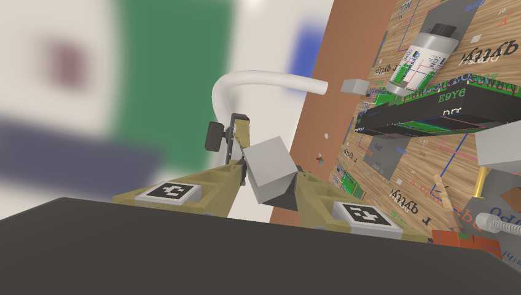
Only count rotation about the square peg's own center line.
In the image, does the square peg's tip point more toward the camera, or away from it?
Away
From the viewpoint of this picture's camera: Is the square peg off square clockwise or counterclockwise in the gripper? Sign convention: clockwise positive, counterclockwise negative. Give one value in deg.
-30
